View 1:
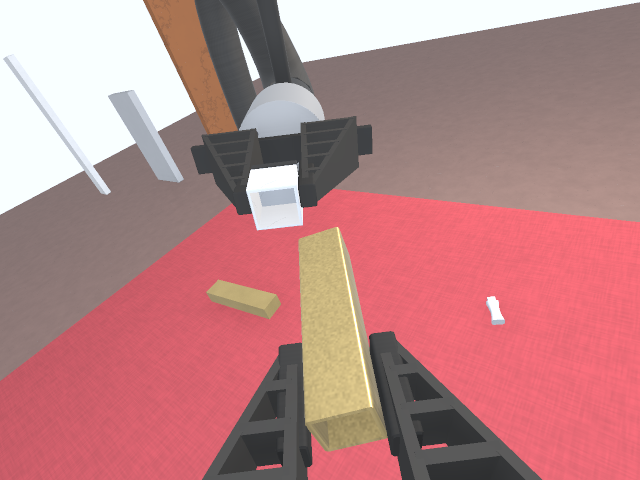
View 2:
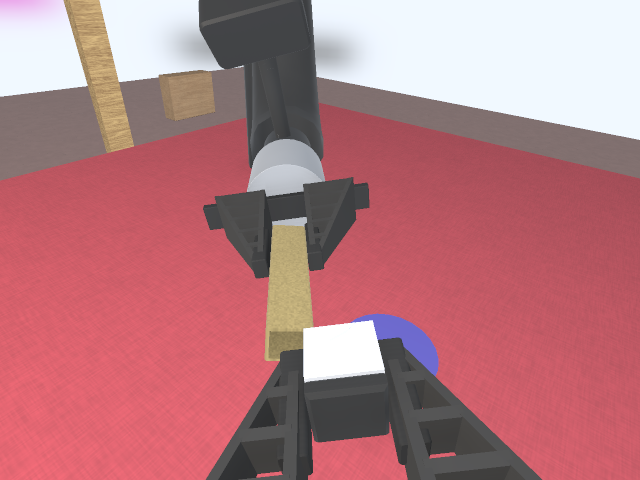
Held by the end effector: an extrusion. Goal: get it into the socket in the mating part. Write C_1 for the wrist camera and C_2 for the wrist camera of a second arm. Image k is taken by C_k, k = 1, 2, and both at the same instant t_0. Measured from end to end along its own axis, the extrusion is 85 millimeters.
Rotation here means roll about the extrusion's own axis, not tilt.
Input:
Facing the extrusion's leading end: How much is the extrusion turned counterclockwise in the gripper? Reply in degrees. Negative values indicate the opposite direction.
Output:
-13
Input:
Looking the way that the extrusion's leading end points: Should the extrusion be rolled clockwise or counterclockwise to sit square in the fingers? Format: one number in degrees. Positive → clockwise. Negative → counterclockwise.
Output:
13
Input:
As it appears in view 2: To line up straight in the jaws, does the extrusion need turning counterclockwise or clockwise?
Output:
counterclockwise
